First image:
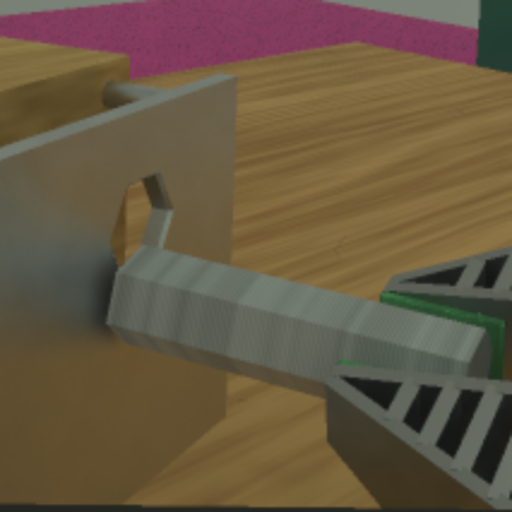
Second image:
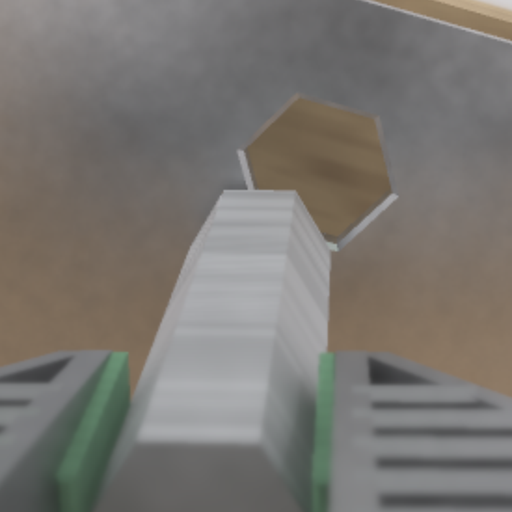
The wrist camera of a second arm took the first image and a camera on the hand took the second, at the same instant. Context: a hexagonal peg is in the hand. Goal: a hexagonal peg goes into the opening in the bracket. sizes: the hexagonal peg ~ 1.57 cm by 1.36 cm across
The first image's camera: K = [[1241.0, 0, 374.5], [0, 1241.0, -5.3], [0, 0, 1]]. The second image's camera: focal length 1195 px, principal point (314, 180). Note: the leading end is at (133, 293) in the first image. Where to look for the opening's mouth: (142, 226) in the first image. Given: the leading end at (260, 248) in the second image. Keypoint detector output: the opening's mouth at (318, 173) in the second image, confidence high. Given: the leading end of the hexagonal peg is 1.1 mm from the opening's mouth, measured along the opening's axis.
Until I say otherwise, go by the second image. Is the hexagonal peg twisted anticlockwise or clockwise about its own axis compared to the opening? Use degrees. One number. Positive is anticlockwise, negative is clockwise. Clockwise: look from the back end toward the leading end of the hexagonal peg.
15

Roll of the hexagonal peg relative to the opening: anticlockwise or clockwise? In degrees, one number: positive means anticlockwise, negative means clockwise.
15

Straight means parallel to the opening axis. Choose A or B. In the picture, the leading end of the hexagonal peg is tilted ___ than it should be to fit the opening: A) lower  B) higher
B

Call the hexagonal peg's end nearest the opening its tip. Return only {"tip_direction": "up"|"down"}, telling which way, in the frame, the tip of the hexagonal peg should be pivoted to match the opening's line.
{"tip_direction": "down"}

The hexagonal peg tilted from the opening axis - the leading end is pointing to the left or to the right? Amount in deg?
1° left

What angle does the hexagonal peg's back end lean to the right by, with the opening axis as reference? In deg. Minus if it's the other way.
1

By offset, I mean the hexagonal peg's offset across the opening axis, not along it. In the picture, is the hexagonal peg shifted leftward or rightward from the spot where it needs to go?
It's shifted leftward.

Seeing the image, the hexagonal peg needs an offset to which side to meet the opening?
The right

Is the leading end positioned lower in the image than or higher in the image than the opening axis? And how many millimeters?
8 mm lower

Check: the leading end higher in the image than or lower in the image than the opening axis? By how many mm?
8 mm lower
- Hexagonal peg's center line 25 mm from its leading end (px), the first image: (274, 330)
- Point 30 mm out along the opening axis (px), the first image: (310, 260)
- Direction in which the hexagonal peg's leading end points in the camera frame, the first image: [-0.93, -0.14, 0.35]
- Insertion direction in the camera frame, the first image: [-0.92, -0.10, 0.38]
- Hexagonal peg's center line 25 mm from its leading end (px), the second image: (241, 338)
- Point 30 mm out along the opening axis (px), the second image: (304, 249)
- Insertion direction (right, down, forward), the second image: [0.04, -0.22, 0.97]
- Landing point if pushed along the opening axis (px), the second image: (261, 246)
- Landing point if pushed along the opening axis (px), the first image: (128, 292)

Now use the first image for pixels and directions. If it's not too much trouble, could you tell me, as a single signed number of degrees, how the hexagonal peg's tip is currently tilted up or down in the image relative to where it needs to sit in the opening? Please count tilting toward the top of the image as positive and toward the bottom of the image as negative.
+2°
